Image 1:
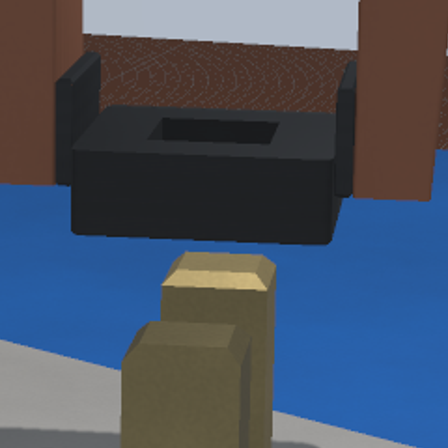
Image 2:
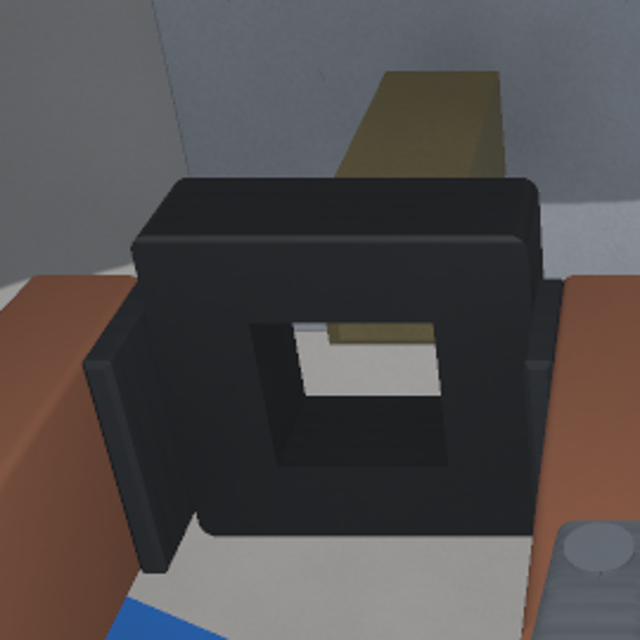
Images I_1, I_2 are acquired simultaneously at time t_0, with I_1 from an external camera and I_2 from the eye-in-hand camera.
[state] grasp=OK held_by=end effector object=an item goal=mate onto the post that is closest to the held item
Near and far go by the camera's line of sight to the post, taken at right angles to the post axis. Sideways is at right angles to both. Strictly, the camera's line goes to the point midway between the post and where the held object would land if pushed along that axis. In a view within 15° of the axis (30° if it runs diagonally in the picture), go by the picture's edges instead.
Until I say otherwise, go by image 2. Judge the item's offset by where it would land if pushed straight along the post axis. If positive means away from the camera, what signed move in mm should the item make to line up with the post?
+6 mm

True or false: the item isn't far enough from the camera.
True

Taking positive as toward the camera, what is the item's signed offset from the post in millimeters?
+6 mm
